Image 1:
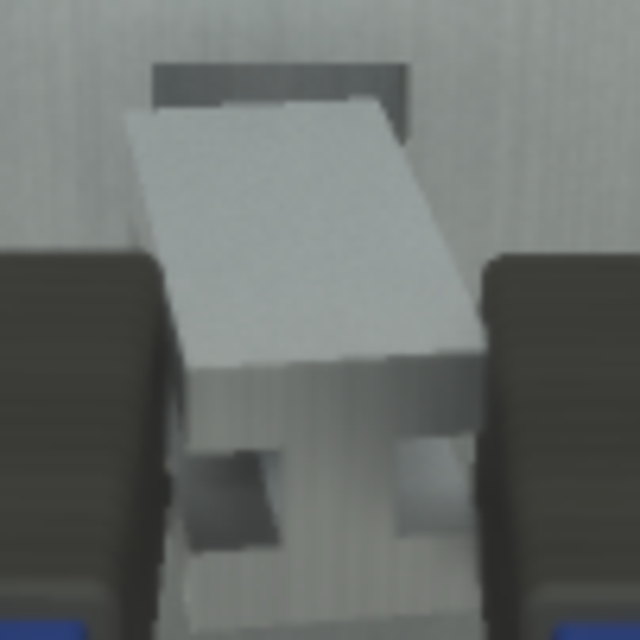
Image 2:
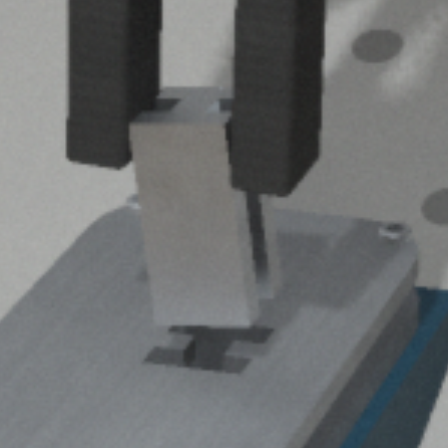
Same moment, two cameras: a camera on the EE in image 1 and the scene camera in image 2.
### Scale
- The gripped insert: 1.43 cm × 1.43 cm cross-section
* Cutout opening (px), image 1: (280, 183)
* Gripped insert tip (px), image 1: (251, 221)
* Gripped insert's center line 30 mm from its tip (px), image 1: (336, 483)
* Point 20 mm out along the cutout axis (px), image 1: (297, 330)
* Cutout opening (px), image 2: (209, 345)
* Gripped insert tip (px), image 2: (219, 305)
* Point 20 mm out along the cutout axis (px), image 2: (205, 220)
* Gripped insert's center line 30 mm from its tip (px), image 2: (194, 111)
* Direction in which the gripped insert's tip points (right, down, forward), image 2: [0.08, 0.95, 0.29]
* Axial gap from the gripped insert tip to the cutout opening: 7.0 mm
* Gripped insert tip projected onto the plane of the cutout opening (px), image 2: (220, 348)
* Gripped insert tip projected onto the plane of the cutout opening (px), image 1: (247, 174)

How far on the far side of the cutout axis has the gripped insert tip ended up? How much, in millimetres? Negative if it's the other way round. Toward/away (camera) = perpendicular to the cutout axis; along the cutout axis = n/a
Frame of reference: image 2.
-1.3

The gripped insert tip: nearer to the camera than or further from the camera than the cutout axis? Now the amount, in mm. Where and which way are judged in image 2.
Nearer, 1.3 mm

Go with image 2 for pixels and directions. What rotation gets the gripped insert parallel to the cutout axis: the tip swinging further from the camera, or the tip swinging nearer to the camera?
Further

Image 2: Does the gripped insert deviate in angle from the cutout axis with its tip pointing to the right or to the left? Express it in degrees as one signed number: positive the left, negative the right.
-5

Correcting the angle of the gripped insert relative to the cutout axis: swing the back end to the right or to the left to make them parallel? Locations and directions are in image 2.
Right

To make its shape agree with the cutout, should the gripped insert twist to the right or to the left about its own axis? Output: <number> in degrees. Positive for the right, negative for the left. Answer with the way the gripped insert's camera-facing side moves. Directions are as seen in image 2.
0
